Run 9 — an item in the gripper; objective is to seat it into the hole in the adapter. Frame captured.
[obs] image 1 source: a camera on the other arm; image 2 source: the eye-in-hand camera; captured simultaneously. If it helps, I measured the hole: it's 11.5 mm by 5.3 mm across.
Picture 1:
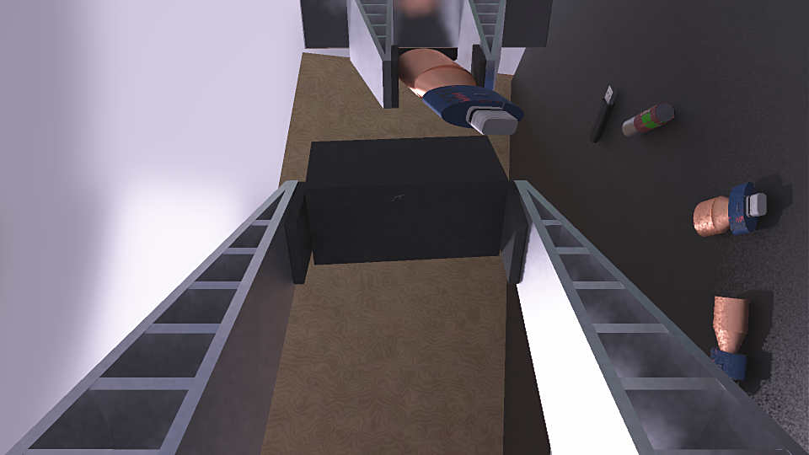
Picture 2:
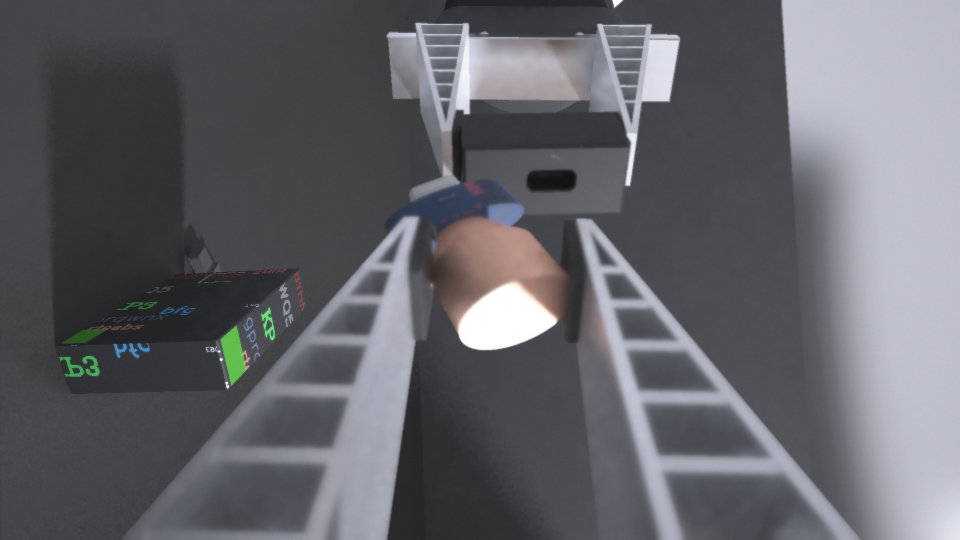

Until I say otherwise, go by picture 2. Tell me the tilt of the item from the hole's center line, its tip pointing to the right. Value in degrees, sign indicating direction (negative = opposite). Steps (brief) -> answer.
Tip at [433, 190]
30 mm back along its center line: [481, 258]
If it were straight, that would be at [428, 267]
The difference has a component of 52.6 px to the right
At about 5.59 px/mm, that's 52.6 / 5.59 = 9.4 mm
Its tail end leans asin(9.4 / 30) = 18° that way, so its tip points to the left
Final answer: -18
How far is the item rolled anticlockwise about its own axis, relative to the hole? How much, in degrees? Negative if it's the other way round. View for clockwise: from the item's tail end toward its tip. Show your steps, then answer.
Across its tip, its midline runs from [410, 197] to [454, 182]
Matched to the hole, that would run from [410, 193] to [455, 186]
So it's rolled about 11° anticlockwise
Final answer: +11
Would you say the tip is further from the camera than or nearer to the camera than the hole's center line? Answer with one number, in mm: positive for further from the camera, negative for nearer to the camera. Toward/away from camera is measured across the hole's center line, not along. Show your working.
Picture 2: tip at [433, 190], hole at [551, 180]
Picture 1: tip at [500, 127], hole at [394, 172]
Let g be the gap along the axis, d the offset away from picture 2's camera, and s the offset to the right in picture 2
s ≈ -26.9 mm
In picture 2 it looks -5.6 mm out along the axis: 0.46 g + 0.87 d + 0.17 s = -5.6
In picture 1 it looks 7.8 mm out along the axis: 0.49 g - 0.85 d + 0.19 s = 7.8
Solving: g = 12.7 mm, d = -7.9 mm
Final answer: -7.9
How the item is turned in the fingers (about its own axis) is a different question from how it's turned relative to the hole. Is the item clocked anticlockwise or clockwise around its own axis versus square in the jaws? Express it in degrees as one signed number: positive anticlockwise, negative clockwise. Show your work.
Across its tip, its midline runs from [410, 197] to [454, 182]
Square in the fingers, that would run from [410, 193] to [455, 186]
So it's rolled about 11° anticlockwise
Final answer: +11
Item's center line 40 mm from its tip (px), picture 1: [432, 75]
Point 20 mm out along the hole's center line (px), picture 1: [389, 135]
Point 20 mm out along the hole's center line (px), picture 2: [563, 222]
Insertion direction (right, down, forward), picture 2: [-0.04, -0.56, 0.83]
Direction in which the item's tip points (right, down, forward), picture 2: [-0.35, -0.51, 0.79]
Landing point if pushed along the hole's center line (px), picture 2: [434, 165]
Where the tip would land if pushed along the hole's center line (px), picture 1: [512, 149]
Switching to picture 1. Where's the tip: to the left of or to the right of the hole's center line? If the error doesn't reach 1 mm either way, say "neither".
Right
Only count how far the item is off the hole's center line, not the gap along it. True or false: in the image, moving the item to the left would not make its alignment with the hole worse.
True
